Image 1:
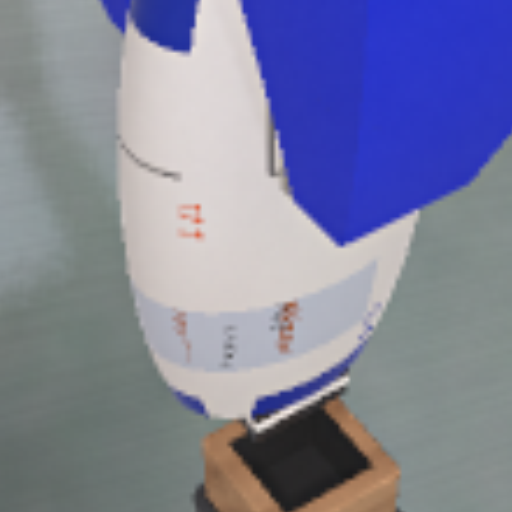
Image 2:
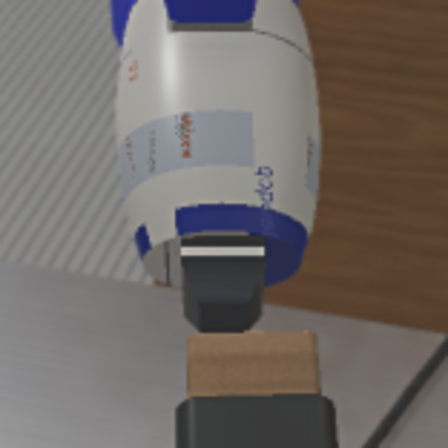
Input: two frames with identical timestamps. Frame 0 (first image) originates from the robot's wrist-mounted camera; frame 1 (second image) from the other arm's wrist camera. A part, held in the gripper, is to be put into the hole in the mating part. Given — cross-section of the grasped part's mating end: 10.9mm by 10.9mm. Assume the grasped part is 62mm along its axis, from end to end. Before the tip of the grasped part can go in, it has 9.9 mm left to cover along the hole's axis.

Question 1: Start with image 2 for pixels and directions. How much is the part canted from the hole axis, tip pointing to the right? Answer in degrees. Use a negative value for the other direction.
-1

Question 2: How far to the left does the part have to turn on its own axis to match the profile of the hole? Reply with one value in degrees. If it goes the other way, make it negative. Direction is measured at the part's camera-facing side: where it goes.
1

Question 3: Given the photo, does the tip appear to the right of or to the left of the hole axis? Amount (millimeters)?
left, 3.2 mm

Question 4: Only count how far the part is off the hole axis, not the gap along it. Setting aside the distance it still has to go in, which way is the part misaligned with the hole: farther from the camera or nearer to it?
Farther

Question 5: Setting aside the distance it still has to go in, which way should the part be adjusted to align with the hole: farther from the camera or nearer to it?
Nearer

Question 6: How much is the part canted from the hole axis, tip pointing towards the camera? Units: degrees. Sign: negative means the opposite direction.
-3

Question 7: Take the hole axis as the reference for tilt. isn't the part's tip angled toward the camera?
no
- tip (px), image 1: (268, 403)
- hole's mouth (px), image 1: (300, 454)
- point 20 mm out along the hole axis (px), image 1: (303, 334)
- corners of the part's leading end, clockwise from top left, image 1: (224, 395), (277, 367), (313, 411), (260, 440)
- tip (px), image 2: (223, 317)
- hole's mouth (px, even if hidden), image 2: (250, 370)
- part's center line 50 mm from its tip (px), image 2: (216, 42)
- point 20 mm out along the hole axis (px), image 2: (244, 252)
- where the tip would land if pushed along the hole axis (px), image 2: (226, 377)
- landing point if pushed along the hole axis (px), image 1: (269, 459)

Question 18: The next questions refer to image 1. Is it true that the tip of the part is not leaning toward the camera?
Yes

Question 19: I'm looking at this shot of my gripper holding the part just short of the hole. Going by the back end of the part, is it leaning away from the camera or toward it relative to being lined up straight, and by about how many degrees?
Toward the camera, 2°
